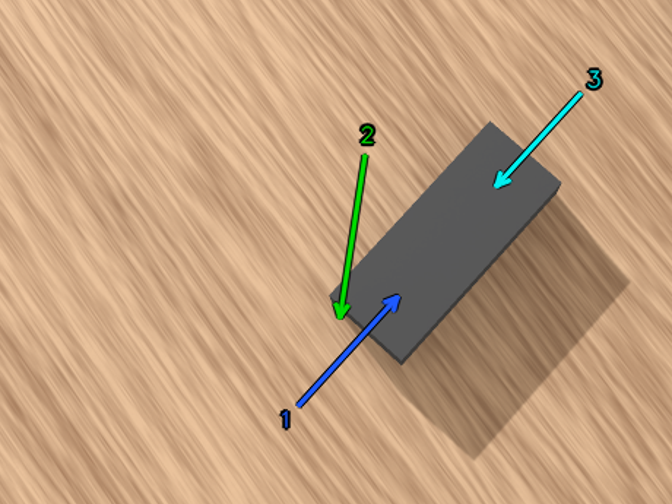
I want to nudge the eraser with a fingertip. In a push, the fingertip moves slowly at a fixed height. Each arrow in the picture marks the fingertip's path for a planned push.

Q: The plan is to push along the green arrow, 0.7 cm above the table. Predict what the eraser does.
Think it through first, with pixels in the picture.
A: The push goes from [364, 156] to [340, 316].
In the picture, it goes mostly down.
The center of mass is at [445, 243].
The push's line passes left of the center of mass.
Pushing down, left of the center of mass, turns it counterclockwise.
Answer: It slides, and turns counterclockwise by about 15° (seen from above).
